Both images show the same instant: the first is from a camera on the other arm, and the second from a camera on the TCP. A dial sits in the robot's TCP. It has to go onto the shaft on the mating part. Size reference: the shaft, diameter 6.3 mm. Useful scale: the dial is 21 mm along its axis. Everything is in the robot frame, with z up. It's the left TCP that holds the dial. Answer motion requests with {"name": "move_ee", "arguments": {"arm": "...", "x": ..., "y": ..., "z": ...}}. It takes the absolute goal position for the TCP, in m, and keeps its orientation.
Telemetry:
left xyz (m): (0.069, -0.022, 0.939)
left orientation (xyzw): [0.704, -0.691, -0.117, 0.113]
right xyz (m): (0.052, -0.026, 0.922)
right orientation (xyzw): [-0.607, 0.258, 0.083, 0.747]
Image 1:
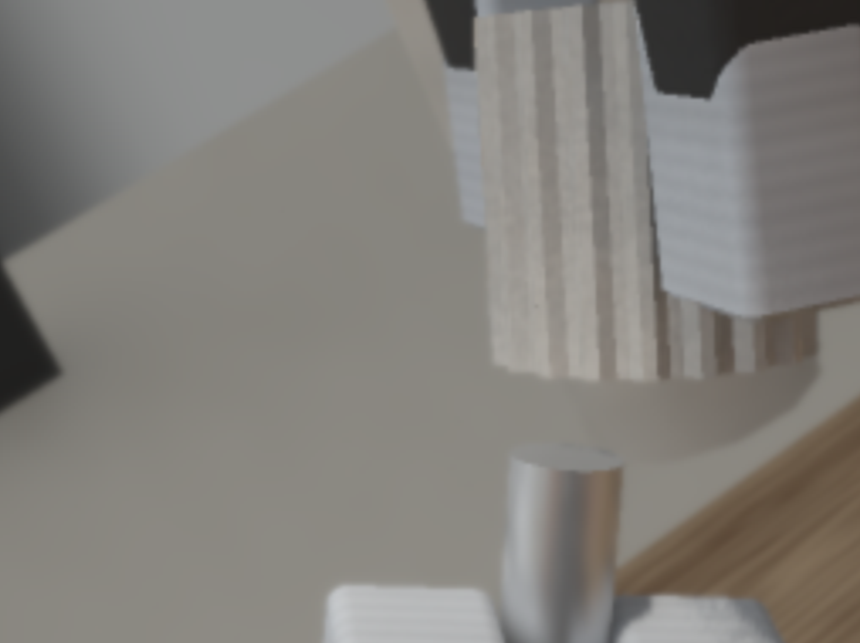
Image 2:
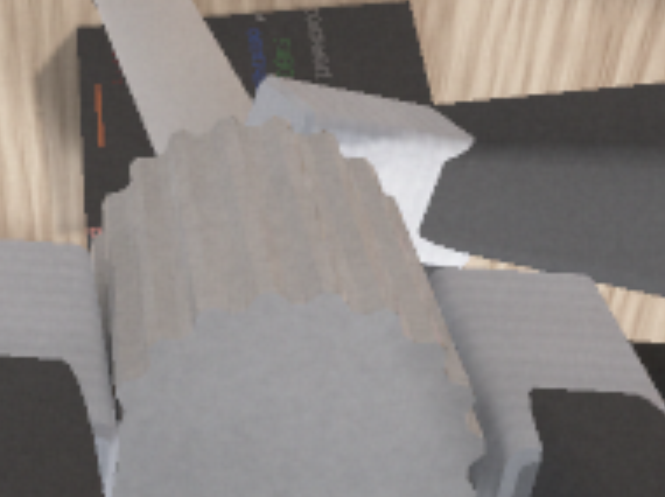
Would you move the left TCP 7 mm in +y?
{"name": "move_ee", "arguments": {"arm": "left", "x": 0.069, "y": -0.015, "z": 0.939}}
